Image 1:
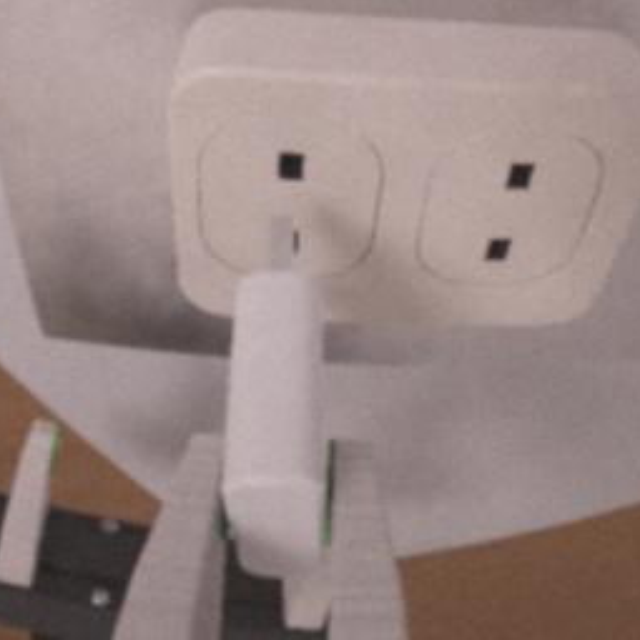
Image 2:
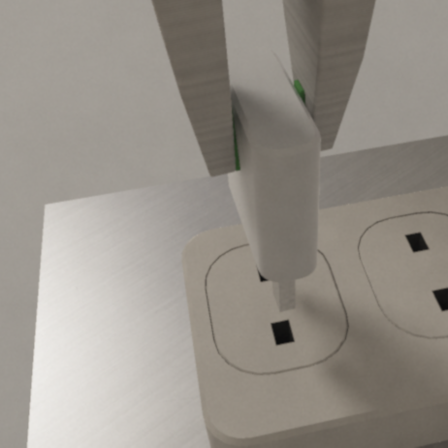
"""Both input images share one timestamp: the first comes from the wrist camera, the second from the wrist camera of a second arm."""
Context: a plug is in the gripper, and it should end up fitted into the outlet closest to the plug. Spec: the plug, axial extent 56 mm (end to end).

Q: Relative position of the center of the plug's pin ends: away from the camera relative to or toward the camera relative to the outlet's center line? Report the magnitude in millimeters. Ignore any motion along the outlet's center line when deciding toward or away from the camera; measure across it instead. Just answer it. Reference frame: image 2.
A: Toward, 1.6 mm

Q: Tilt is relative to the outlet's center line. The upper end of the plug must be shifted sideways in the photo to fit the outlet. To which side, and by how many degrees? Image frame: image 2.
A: Left, 2°

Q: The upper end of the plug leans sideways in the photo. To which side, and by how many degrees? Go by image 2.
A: Right, 2°

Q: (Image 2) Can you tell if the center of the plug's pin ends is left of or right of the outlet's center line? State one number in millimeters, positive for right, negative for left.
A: 0.1

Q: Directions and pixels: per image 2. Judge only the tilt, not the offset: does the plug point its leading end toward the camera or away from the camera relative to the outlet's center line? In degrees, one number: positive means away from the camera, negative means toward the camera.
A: 0

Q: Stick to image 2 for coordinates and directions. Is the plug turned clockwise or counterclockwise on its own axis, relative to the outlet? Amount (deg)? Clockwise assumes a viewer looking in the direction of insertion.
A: Counterclockwise, 4 deg

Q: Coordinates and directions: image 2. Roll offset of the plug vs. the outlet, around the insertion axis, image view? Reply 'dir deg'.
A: ccw 4
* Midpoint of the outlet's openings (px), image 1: (288, 206)
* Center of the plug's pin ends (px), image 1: (284, 265)
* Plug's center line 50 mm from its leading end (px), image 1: (279, 503)
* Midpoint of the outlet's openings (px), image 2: (274, 300)
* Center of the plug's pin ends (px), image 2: (272, 269)
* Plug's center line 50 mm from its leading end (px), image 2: (265, 115)
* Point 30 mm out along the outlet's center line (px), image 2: (268, 225)
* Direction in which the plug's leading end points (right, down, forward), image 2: [0.02, 0.74, 0.67]
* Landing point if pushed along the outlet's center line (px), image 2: (275, 304)
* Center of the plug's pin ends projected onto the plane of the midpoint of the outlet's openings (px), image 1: (287, 211)
